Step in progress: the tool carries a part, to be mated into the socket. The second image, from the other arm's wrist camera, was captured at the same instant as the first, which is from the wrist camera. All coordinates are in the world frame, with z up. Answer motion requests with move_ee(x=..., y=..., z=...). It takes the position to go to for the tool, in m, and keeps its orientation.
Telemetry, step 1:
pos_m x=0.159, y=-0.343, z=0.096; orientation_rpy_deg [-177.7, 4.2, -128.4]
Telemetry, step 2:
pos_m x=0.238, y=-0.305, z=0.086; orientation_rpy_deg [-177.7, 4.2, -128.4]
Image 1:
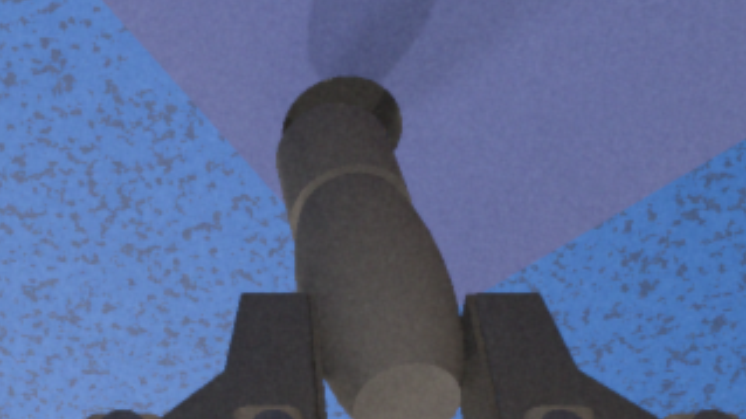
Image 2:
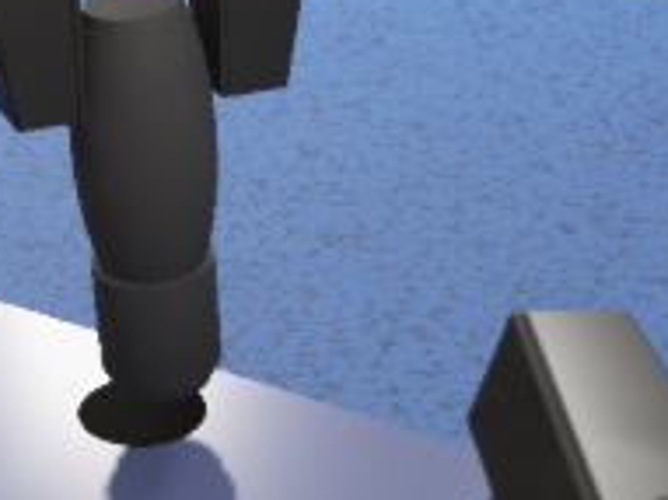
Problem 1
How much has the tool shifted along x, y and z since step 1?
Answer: x=0.079, y=0.038, z=-0.010
